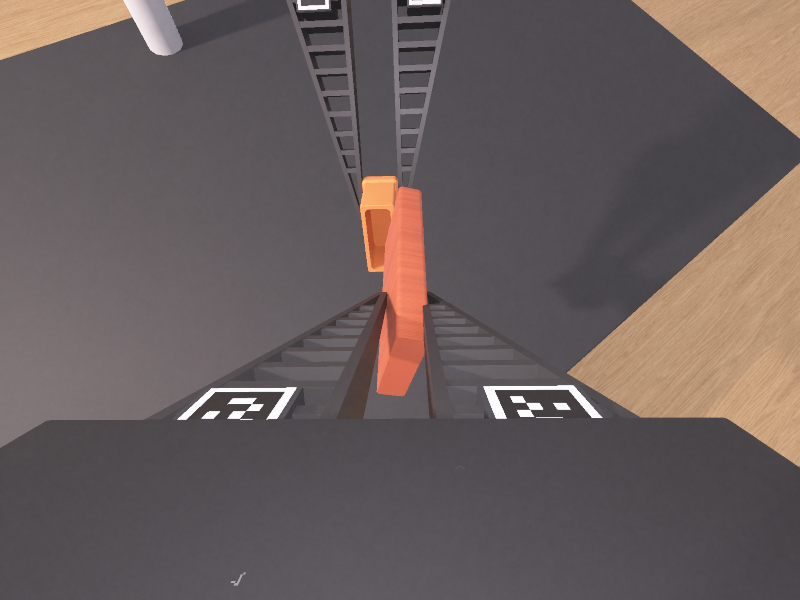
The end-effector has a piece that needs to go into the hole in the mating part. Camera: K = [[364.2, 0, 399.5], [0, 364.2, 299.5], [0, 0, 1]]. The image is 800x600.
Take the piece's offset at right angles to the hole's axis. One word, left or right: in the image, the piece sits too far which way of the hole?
right

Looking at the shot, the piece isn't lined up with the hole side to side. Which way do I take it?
Left

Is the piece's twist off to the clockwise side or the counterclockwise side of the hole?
clockwise

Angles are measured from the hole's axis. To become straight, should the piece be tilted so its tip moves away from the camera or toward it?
It should be tilted so its tip moves away from the camera.

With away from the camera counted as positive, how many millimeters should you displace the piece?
16 mm

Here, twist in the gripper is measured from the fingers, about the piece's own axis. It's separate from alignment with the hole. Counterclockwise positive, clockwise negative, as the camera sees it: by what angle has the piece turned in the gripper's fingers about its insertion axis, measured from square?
-15°

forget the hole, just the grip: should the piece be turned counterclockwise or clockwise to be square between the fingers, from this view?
counterclockwise

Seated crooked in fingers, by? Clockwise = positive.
+15°
